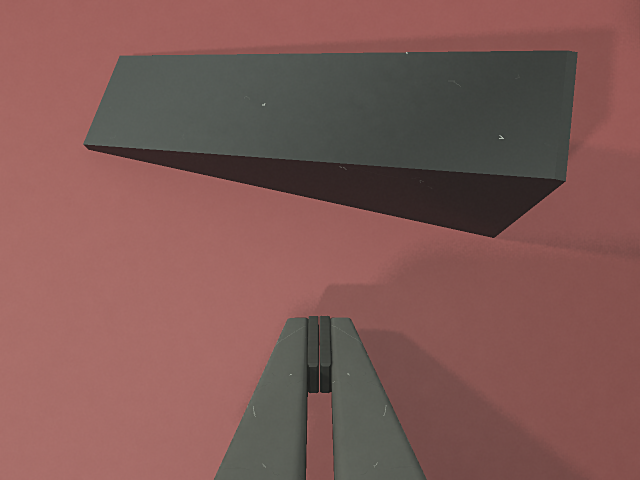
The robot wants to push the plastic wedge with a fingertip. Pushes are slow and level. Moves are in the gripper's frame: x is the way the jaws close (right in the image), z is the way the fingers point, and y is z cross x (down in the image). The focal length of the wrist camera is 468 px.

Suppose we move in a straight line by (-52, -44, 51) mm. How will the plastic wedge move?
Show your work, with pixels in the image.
The push goes from (319, 329) to (120, 73).
In the image, it goes mostly up.
The center of mass is at (358, 134). Projected to the push's height, it's at (356, 146).
The push's line passes left of the center of mass.
Pushing up, left of the center of mass, turns it clockwise.
Answer: It slides, and turns clockwise by about 15° (seen from above).
